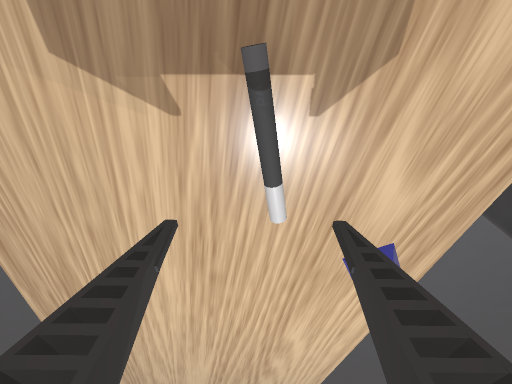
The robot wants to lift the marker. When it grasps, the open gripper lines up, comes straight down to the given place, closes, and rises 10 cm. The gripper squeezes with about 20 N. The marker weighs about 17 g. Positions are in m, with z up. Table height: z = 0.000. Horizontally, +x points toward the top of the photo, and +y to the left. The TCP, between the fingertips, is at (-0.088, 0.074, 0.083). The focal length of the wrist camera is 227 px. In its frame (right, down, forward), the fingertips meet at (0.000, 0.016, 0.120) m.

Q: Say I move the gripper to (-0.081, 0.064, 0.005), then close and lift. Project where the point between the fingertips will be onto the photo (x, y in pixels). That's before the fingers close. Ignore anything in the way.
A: (269, 149)

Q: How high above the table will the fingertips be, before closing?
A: 0.005 m

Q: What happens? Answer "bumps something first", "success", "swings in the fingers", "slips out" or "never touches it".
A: success
